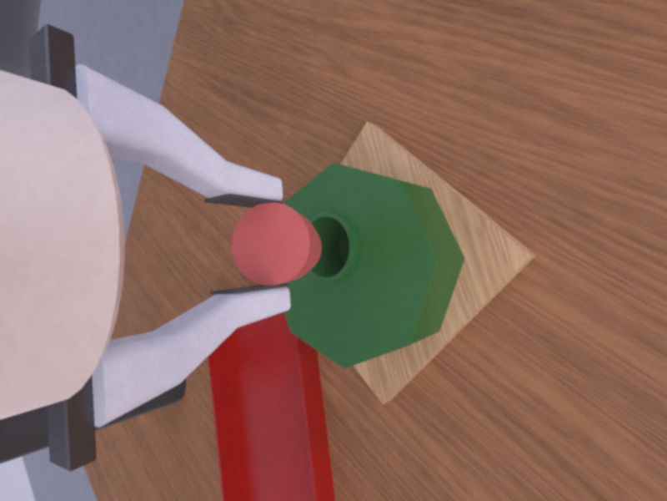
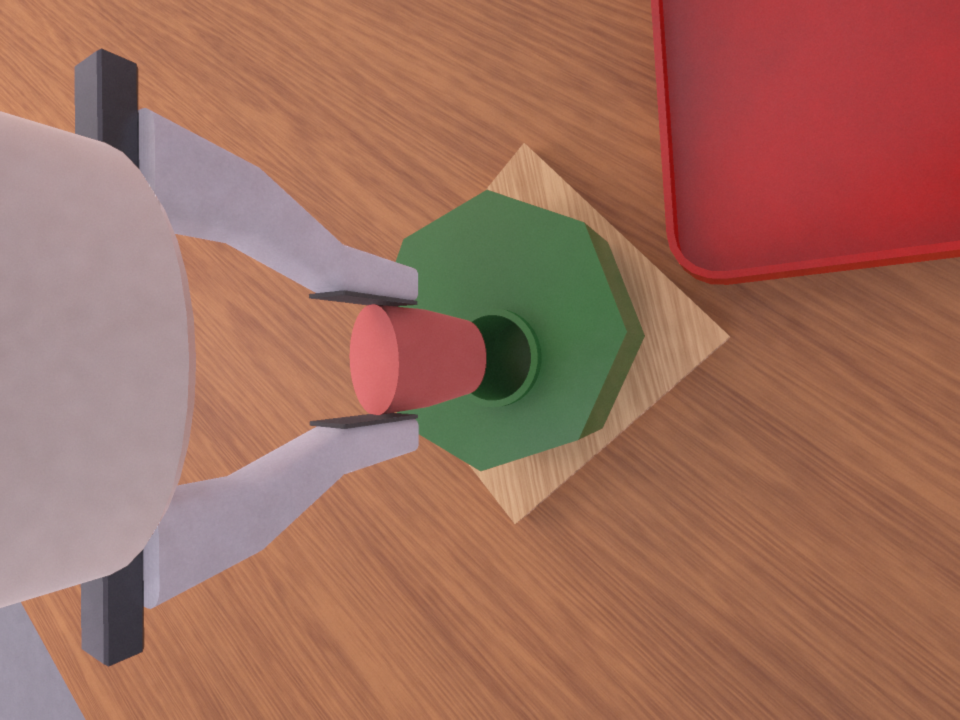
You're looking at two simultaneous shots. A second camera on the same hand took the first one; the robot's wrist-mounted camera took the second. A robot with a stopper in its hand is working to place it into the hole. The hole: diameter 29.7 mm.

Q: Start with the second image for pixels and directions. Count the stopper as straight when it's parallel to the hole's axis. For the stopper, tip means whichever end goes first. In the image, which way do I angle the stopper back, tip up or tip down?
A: Tip down

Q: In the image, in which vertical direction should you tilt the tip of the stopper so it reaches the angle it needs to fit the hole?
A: Down

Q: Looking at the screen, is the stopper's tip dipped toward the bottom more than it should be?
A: No

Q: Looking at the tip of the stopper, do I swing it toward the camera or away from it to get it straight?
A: Away

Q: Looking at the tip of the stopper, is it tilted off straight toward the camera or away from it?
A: Toward

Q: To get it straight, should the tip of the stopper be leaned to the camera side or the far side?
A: Lean it 26° to the far side.
